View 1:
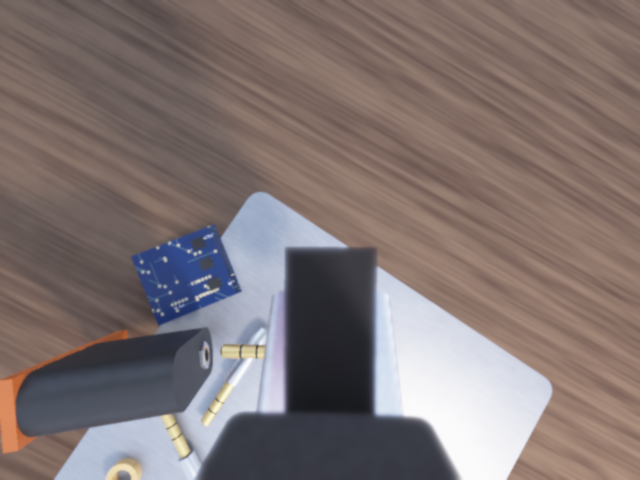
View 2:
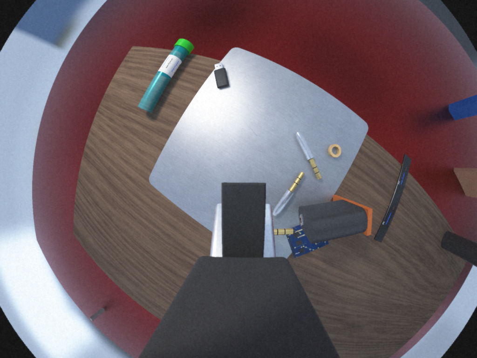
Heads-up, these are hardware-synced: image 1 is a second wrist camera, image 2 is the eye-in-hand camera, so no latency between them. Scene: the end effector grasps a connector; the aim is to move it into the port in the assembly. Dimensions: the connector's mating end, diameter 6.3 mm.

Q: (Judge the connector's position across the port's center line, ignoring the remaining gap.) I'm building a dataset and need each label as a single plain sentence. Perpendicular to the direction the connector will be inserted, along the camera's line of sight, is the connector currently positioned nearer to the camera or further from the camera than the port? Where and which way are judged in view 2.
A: It is positioned nearer to the camera.
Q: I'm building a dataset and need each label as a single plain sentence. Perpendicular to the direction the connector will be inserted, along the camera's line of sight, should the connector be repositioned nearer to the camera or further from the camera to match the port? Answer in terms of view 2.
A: It should be repositioned further from the camera.
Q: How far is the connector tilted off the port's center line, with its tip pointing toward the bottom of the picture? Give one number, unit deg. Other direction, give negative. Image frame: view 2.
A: 4.9
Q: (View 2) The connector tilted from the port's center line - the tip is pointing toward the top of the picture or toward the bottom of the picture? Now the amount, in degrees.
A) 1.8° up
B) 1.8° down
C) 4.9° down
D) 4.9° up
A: C
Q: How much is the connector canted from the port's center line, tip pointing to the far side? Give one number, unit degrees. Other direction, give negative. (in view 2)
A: 9.3
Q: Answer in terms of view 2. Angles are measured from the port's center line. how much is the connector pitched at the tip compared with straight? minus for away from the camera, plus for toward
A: -9.3°
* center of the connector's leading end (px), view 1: (221, 350)
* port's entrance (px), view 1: (206, 354)
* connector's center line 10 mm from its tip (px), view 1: (243, 351)
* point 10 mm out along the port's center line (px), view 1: (226, 351)
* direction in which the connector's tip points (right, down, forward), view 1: [-1.00, -0.01, 0.03]
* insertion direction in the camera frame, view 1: [-0.99, 0.12, -0.10]
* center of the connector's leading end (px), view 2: (293, 231)
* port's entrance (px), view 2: (300, 220)
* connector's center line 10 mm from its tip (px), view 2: (283, 231)
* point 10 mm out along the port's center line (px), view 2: (292, 221)
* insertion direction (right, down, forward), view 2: [0.98, -0.12, -0.16]
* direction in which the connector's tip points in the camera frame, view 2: [1.00, 0.01, -0.03]
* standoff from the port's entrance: 11.7 mm
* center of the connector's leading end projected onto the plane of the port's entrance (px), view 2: (304, 229)
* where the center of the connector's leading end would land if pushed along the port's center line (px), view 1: (196, 354)
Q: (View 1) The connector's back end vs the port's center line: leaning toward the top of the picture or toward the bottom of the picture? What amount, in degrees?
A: 9.2° down
